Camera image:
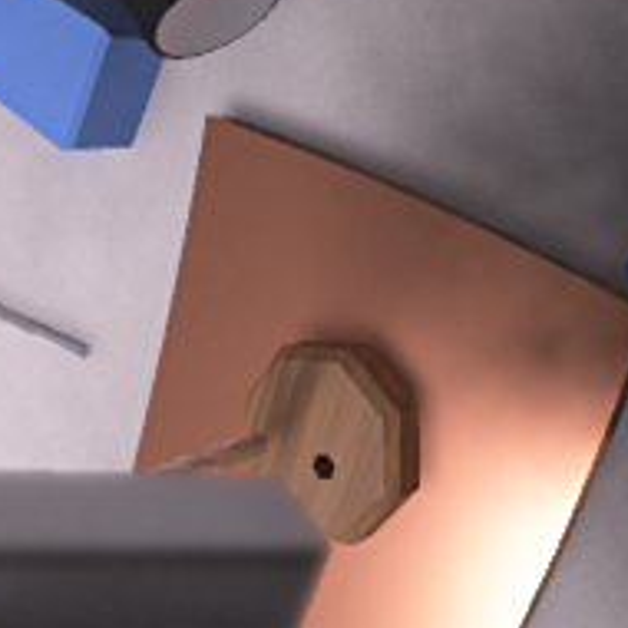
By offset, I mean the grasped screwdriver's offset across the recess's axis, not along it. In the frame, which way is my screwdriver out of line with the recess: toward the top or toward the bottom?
top
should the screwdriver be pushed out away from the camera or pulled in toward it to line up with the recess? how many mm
pulled in toward the camera, 8 mm
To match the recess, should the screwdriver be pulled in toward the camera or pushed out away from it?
Pulled in
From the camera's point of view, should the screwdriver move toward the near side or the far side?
Toward the near side.
